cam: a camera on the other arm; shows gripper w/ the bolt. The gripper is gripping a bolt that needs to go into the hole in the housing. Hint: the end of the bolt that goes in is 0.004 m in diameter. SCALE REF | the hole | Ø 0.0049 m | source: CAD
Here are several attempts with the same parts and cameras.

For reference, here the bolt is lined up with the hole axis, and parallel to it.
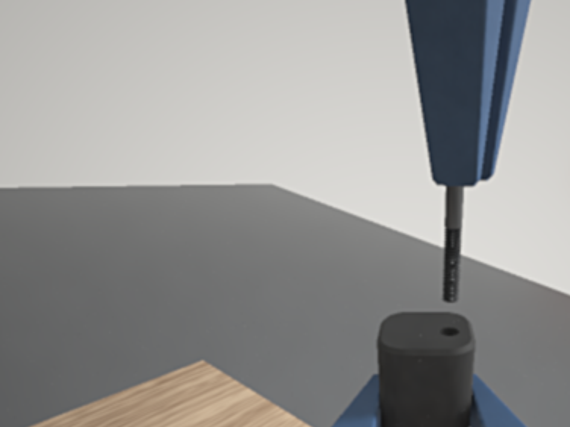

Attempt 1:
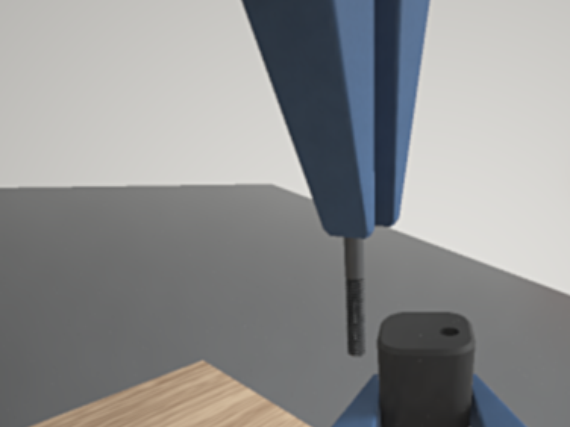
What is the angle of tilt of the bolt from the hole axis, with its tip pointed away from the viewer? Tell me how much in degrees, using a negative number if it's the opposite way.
-1
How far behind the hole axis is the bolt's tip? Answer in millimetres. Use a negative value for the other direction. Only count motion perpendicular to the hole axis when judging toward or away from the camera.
-14
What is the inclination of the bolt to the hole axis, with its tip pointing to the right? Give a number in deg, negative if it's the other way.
-2
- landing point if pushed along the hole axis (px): (357, 361)
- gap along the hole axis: 2 mm

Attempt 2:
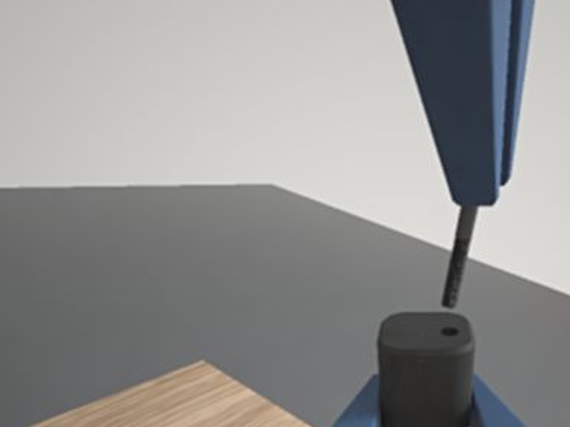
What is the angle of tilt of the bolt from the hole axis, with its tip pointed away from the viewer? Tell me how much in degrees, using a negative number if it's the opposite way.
2
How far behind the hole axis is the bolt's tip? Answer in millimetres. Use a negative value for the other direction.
2
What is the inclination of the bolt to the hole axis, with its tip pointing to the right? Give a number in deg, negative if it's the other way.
-9
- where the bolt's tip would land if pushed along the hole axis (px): (447, 328)
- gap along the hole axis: 6 mm

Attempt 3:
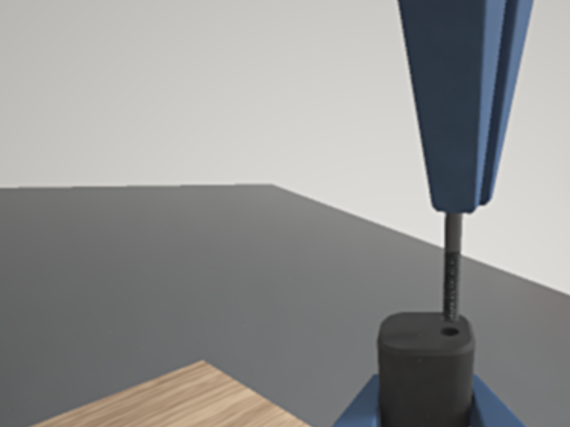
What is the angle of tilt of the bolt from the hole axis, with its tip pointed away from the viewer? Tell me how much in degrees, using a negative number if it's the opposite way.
0
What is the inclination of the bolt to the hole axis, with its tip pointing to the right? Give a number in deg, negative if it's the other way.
0
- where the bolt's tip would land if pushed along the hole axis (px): (449, 331)
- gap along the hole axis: 3 mm

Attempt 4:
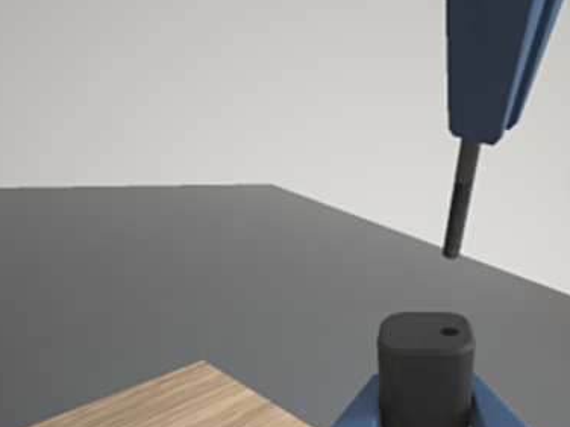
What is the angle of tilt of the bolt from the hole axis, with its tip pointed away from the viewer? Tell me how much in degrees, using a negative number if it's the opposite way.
16
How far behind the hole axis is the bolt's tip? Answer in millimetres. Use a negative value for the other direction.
-1
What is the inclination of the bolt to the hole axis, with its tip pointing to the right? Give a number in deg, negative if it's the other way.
-7
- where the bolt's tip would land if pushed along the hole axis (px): (447, 333)
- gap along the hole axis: 19 mm

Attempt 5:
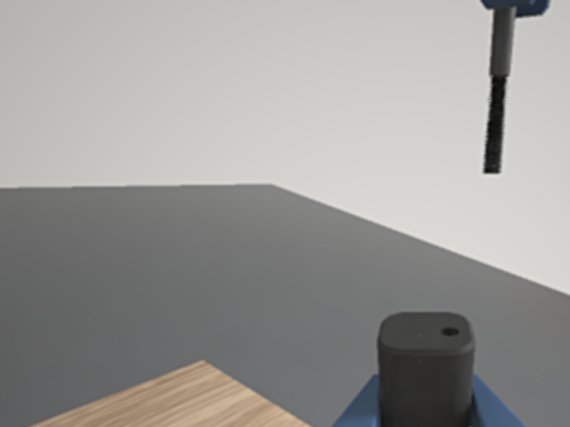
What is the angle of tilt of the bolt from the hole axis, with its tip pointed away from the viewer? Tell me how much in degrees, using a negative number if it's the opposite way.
3
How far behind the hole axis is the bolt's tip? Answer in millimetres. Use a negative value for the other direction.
1
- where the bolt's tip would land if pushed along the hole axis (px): (479, 330)
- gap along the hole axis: 35 mm

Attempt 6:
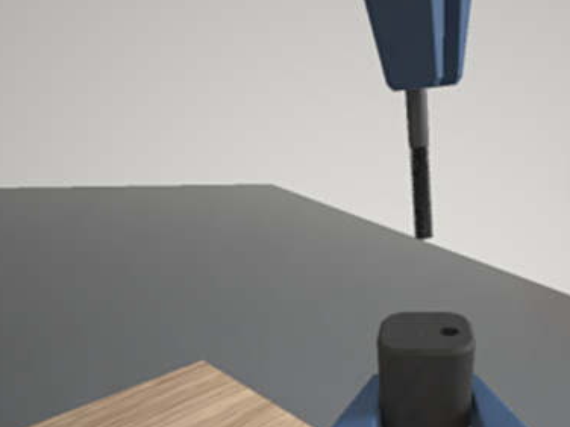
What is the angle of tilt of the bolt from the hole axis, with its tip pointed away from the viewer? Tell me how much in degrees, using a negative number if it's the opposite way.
1
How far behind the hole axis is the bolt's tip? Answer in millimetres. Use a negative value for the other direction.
-7
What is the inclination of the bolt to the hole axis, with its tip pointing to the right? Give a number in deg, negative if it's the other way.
4
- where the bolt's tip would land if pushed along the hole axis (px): (423, 343)
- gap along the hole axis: 24 mm
